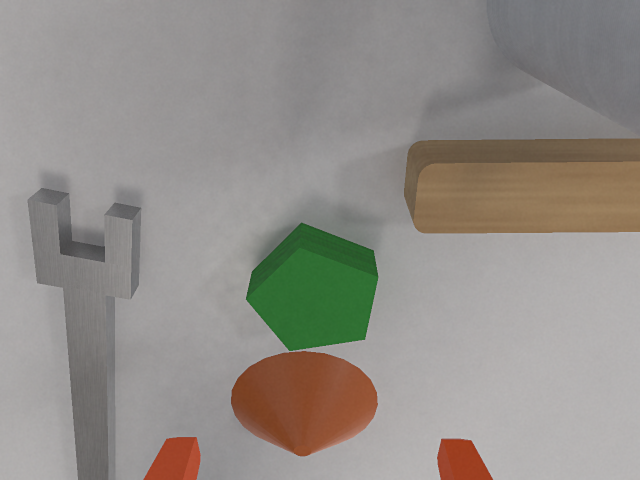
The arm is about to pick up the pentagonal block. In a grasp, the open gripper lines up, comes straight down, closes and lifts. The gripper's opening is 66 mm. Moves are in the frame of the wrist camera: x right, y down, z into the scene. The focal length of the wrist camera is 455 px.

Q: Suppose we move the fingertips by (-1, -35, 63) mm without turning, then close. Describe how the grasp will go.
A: It's held firmly, and lifts cleanly.

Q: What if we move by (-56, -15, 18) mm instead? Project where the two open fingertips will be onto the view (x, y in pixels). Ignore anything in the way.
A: (35, 374) and (245, 375)

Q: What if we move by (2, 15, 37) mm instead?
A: (232, 442) and (418, 443)

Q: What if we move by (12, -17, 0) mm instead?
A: (242, 385) and (482, 386)

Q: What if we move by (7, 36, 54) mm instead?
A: (252, 477) and (420, 478)

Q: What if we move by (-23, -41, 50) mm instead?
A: (173, 281) and (345, 282)
